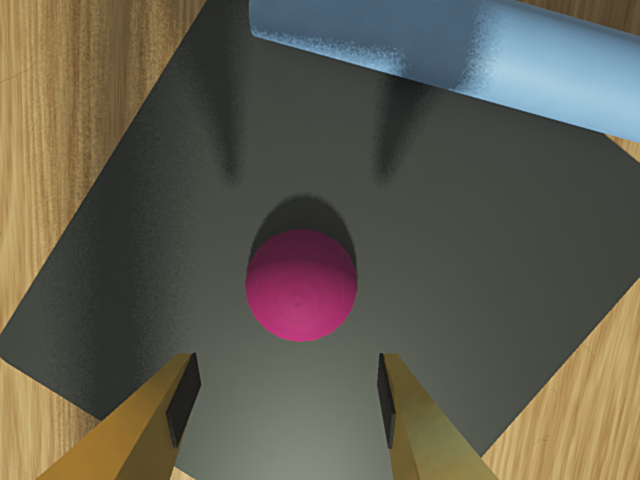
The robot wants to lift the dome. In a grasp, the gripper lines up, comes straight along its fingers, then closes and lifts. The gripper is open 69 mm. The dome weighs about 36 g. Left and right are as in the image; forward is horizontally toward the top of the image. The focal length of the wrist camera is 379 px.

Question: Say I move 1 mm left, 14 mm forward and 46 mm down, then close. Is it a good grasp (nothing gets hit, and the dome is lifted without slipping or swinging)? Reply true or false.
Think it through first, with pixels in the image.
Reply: Open fingertips: [223, 297] and [362, 297]
Their height above the table: 19 mm
Way in: clear.
The fingers overlap it by 12 mm from their tips.
They meet a corner or a slope.
That's too steep for friction to hold.
Answer: false
